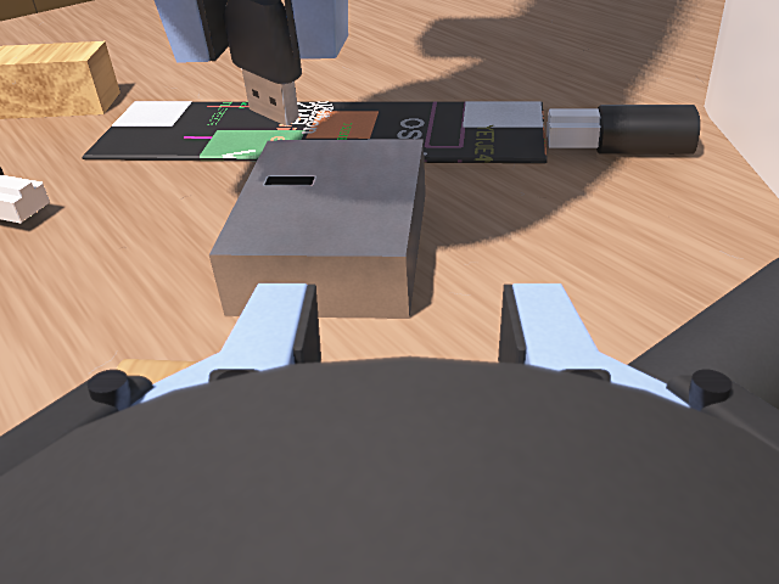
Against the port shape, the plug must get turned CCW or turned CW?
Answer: CCW
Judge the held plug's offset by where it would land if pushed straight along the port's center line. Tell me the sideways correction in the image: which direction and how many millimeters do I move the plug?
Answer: Right, 1 mm
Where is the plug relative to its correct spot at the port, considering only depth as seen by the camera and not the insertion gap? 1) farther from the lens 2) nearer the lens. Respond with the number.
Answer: 2
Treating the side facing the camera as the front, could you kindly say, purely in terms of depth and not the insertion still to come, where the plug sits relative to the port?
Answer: In front of it
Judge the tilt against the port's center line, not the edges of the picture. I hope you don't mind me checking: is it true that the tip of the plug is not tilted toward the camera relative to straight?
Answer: Yes
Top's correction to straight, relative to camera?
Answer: 10.9° away from the camera.
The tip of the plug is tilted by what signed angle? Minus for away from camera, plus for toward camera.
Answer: -10.9°
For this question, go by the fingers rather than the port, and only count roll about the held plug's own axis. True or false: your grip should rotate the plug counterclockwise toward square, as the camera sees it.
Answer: True
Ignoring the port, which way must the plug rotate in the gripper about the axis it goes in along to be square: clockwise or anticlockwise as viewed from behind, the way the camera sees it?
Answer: anticlockwise
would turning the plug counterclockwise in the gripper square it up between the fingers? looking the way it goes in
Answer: yes
